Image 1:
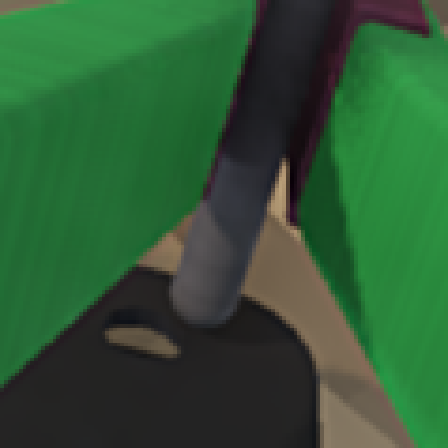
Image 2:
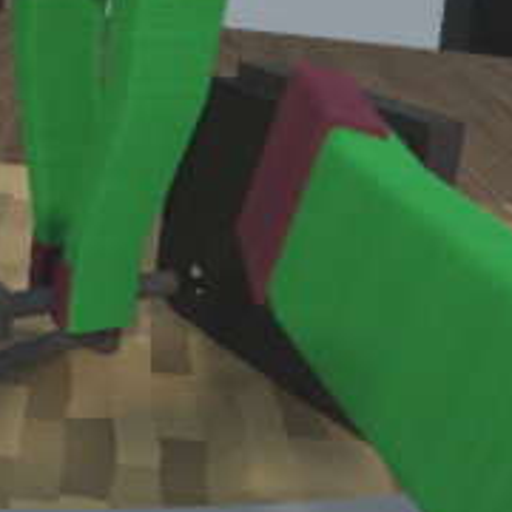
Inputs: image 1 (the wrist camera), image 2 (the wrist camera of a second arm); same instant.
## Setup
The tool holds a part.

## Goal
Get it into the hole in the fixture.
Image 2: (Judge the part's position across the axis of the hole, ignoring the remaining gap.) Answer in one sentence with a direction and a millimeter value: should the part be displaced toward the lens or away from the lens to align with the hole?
It should be displaced 5.9 mm toward the lens.
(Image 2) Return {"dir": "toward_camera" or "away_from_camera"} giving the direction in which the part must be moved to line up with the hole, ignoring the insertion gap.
{"dir": "toward_camera"}
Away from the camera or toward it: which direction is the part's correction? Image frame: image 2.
Toward the camera.
